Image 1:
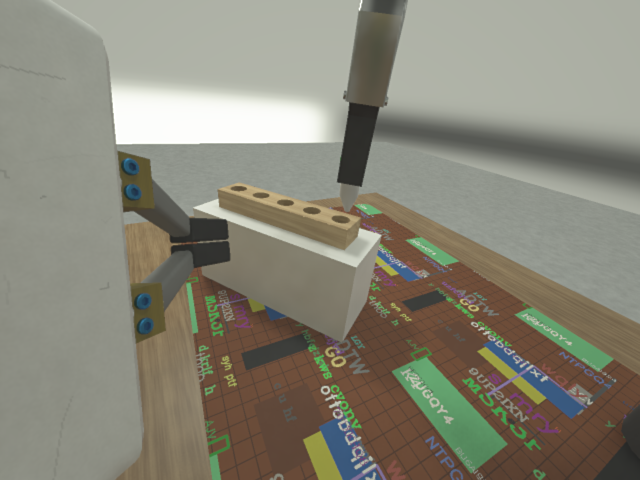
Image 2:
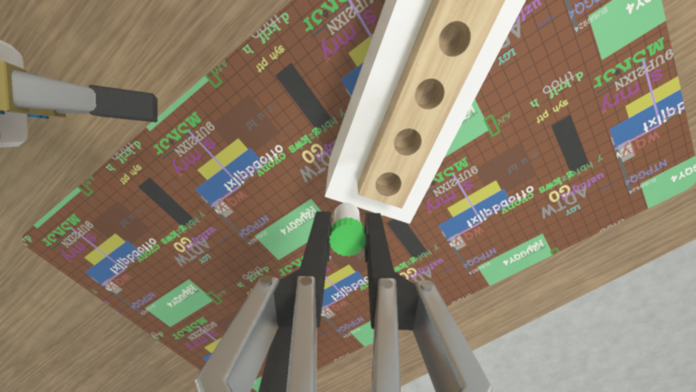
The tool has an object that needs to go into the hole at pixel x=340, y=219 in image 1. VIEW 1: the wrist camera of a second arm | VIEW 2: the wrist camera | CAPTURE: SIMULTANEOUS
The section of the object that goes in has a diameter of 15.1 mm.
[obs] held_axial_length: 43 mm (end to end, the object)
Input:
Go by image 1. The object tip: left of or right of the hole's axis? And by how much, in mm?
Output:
4.2 mm right
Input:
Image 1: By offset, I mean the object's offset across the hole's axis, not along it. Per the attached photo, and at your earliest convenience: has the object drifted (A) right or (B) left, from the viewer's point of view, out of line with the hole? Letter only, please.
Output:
A
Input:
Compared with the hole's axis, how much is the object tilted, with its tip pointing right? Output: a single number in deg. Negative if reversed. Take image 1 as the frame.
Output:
2
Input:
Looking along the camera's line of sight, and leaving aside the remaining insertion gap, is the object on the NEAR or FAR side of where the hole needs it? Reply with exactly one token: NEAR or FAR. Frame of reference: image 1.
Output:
NEAR
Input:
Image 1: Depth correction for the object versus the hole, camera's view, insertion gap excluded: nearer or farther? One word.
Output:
farther
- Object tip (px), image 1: (346, 211)
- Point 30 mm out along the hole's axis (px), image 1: (345, 188)
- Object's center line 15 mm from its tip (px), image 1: (348, 193)
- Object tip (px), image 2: (346, 204)
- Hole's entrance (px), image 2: (388, 184)
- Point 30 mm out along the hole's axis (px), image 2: (394, 204)
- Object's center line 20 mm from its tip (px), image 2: (346, 219)
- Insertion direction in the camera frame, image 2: [-0.01, -0.44, 0.90]
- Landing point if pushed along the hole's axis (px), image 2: (345, 190)
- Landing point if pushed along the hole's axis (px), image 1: (343, 233)
